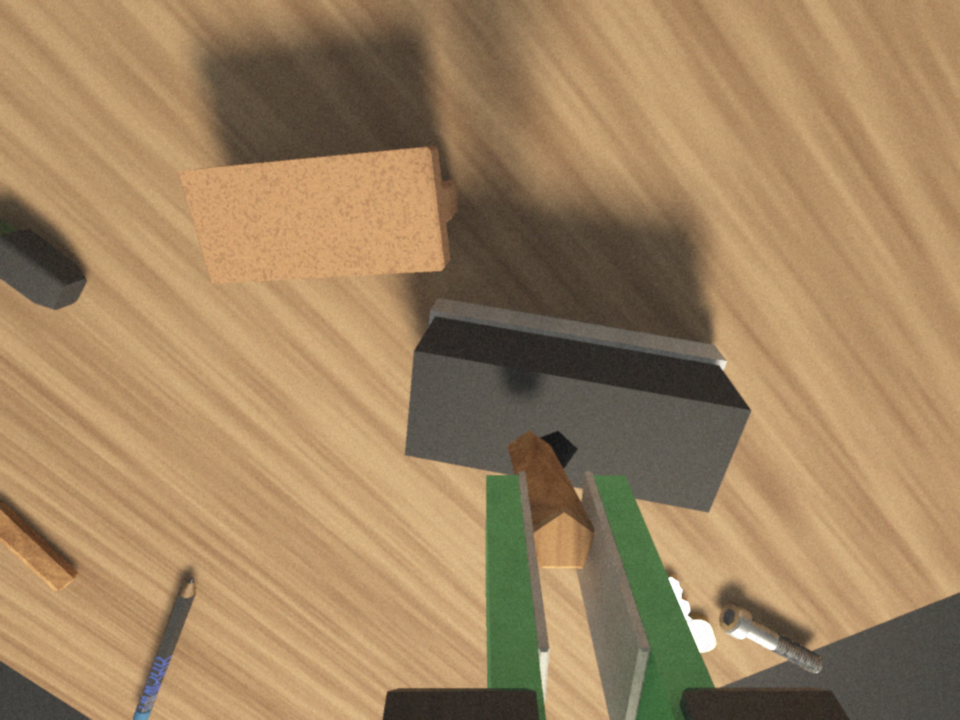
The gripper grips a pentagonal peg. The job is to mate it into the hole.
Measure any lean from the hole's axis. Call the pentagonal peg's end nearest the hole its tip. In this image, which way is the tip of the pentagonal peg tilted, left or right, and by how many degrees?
Left, 8 degrees

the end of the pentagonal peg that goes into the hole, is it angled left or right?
left

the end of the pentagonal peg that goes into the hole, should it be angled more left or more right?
right

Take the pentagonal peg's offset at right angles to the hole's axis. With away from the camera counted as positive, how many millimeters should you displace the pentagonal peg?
7 mm

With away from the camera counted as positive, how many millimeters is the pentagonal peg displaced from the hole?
-7 mm

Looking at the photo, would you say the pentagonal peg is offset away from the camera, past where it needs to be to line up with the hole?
No

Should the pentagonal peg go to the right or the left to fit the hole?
It should go to the right.

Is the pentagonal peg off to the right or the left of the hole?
It's off to the left.

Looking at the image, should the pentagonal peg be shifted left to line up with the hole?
No

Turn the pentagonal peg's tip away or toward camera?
toward

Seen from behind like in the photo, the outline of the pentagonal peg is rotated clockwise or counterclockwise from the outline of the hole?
counterclockwise

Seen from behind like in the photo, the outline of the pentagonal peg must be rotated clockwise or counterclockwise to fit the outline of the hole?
clockwise

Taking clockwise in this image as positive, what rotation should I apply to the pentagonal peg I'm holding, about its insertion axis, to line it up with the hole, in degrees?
+8°
